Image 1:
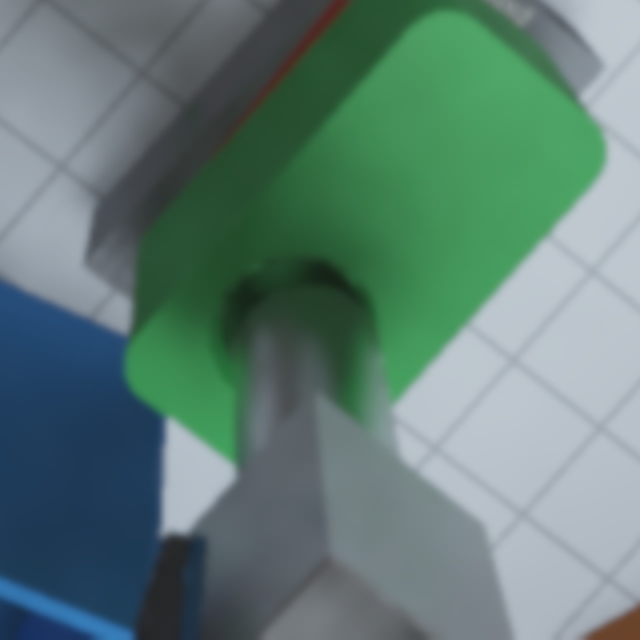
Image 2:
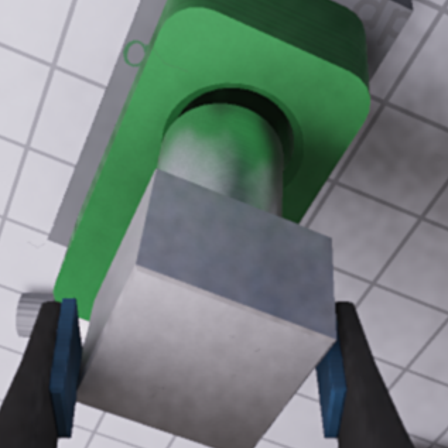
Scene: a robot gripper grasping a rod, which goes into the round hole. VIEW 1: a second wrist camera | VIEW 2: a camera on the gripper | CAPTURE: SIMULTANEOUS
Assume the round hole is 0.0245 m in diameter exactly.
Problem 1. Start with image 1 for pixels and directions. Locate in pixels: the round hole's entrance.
[294, 333]
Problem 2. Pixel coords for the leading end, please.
[306, 346]
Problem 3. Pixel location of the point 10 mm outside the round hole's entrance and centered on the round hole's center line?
[299, 378]
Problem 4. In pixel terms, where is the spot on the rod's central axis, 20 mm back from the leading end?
[315, 441]
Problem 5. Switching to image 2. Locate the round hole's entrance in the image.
[232, 147]
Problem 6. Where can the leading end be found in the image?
[222, 153]
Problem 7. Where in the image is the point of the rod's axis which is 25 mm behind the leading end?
[213, 229]
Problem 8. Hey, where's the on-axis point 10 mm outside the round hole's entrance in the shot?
[228, 175]
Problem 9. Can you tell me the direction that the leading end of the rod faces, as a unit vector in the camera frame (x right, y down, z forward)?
[0.09, -0.66, 0.75]
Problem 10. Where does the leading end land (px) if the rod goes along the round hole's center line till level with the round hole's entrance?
[223, 147]
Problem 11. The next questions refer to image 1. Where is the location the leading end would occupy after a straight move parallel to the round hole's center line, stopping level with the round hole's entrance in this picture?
[305, 336]
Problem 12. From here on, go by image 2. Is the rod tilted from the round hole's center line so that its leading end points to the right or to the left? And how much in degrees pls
Left, 1°
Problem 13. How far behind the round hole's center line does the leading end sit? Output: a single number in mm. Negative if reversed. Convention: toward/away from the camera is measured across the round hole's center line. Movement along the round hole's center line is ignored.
+0.3
